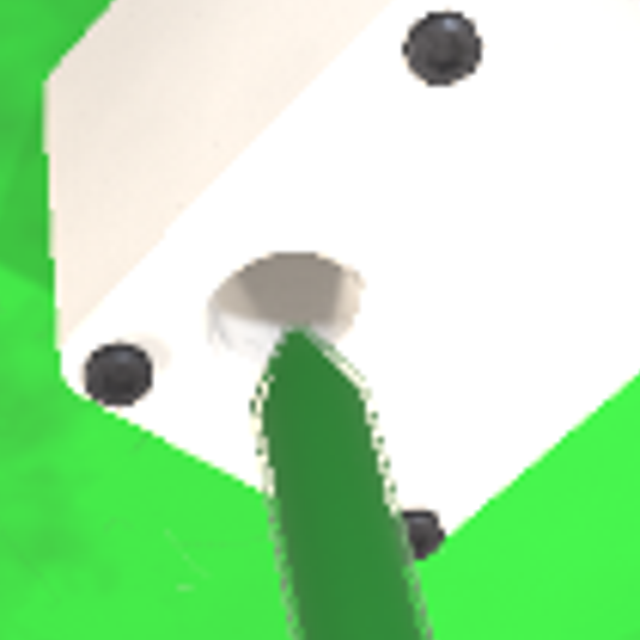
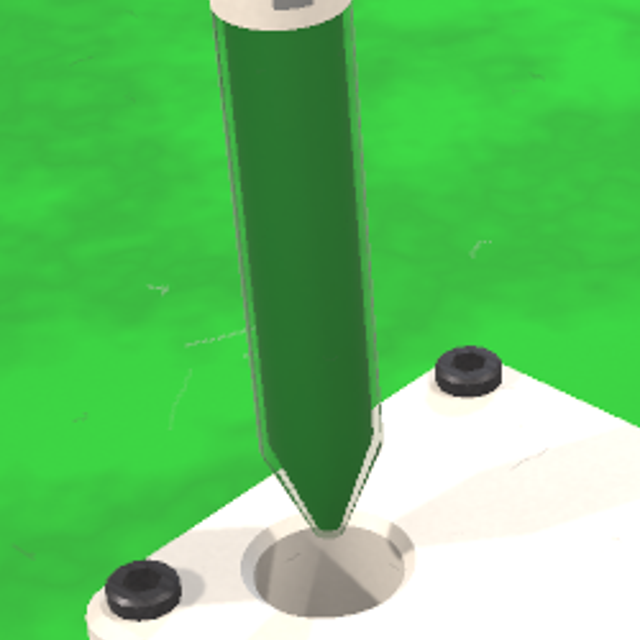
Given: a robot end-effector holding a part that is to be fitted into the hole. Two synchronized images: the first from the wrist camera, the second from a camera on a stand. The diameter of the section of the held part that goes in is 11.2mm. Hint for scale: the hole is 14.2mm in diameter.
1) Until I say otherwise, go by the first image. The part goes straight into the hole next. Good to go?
Yes. It's lined up and straight, so guide it straight in.
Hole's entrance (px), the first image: (288, 317)
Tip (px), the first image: (295, 333)
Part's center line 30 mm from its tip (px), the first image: (346, 566)
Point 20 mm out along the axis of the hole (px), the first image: (319, 462)
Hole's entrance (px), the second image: (328, 562)
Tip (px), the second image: (329, 530)
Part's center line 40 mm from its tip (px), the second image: (294, 149)
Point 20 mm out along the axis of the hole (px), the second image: (312, 385)
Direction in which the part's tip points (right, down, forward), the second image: [0.02, 0.77, 0.63]
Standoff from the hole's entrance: 3 mm
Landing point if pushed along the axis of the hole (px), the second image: (331, 557)
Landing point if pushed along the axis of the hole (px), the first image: (291, 311)
